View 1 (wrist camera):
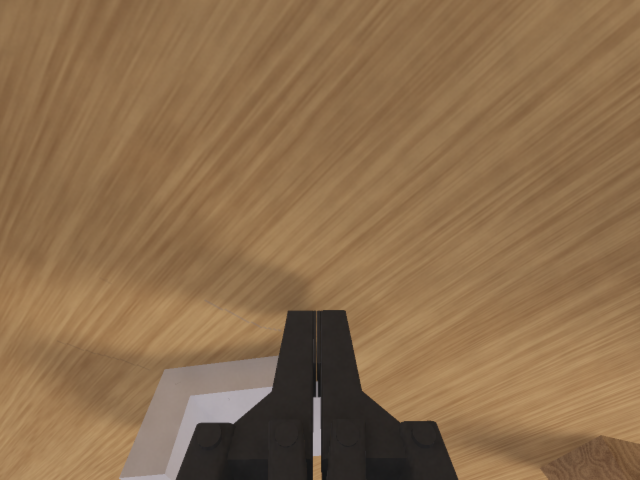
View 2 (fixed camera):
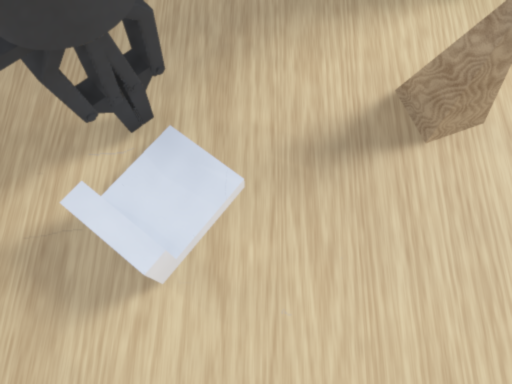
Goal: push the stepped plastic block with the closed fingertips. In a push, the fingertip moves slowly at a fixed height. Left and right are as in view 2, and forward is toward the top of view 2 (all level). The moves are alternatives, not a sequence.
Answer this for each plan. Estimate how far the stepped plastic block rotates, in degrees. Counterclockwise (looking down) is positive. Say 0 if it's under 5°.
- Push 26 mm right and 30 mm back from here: -24
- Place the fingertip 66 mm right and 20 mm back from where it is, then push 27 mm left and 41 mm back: -23
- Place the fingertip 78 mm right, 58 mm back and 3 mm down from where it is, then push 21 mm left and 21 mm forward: 19
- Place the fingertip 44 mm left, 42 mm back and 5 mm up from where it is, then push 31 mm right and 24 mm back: 15
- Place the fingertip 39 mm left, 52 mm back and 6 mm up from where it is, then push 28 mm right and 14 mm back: 13
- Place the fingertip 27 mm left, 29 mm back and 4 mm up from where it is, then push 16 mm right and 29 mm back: 14
